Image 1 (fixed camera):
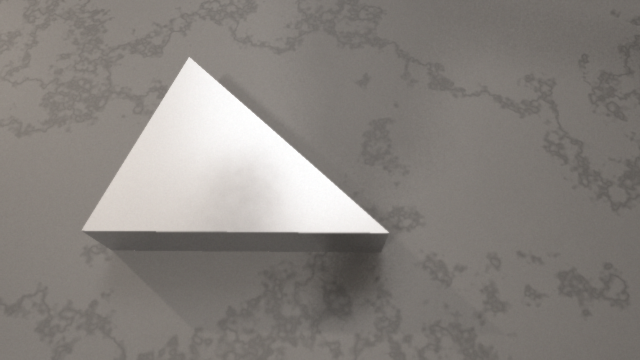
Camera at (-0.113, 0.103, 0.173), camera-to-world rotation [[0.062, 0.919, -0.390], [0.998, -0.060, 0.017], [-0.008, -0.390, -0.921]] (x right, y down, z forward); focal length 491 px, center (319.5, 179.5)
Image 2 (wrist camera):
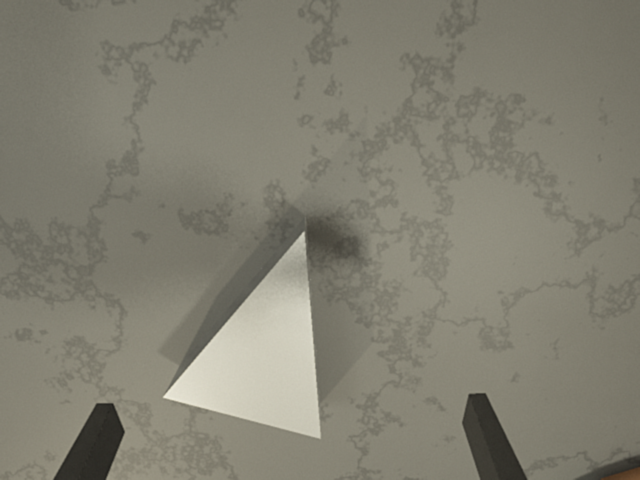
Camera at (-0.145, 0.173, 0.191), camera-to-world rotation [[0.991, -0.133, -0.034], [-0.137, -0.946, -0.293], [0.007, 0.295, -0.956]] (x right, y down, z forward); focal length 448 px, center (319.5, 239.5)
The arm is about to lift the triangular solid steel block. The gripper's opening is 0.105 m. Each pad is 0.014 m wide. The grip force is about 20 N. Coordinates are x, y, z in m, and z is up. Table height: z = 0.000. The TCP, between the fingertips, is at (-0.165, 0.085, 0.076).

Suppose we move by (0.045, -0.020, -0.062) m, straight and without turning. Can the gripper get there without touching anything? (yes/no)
no
